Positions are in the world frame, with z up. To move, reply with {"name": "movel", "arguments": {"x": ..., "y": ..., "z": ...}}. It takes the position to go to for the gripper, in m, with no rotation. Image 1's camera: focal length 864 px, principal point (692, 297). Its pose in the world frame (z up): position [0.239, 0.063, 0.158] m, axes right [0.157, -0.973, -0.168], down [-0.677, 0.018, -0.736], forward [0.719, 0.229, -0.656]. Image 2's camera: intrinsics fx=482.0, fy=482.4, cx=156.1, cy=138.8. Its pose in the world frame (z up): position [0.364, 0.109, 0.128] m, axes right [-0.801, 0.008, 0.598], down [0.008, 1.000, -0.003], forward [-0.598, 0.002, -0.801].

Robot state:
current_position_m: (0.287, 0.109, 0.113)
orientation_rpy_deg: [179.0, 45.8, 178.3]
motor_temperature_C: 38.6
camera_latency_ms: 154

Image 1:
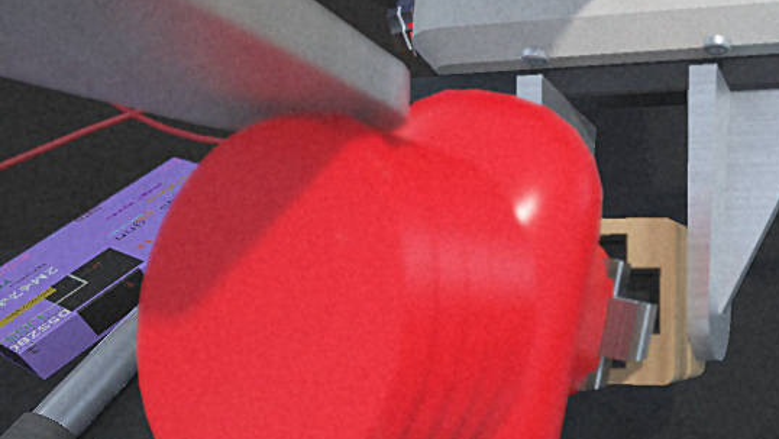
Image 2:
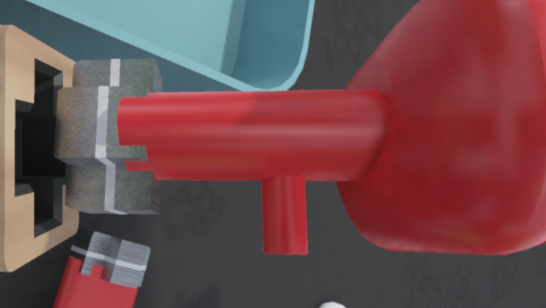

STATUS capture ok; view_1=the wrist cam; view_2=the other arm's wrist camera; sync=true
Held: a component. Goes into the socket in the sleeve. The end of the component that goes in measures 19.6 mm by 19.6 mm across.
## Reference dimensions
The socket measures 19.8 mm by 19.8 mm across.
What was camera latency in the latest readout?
154 ms
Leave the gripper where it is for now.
{"name": "movel", "arguments": {"x": 0.287, "y": 0.109, "z": 0.113}}
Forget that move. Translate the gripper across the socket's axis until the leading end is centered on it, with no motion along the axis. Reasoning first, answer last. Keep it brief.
Now at (0.287, 0.109, 0.113)
Move by (0.002, 0.001, 0.002)
x: 0.287 + 0.002 = 0.289
y: 0.109 + 0.001 = 0.110
z: 0.113 + 0.002 = 0.115
Answer: {"name": "movel", "arguments": {"x": 0.289, "y": 0.110, "z": 0.115}}
